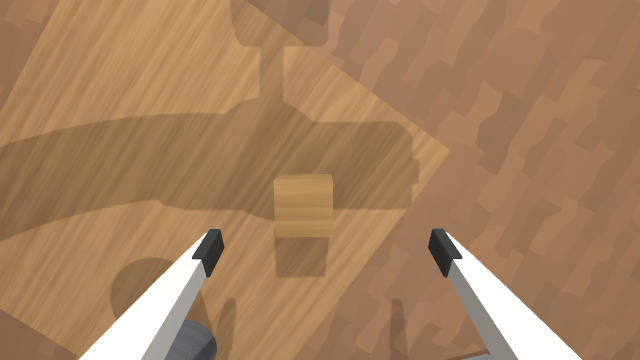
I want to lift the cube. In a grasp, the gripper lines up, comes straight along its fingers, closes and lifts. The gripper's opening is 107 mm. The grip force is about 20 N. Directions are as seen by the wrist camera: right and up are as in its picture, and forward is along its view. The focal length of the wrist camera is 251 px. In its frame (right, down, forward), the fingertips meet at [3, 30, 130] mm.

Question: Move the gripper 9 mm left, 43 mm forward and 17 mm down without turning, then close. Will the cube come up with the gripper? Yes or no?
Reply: No

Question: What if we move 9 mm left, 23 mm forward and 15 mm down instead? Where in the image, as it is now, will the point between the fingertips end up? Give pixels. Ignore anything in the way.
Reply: [310, 254]

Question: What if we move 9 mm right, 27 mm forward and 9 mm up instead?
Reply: [339, 213]

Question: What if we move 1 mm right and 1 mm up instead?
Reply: [327, 236]

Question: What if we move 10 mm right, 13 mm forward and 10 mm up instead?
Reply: [342, 216]

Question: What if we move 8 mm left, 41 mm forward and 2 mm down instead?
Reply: [312, 228]
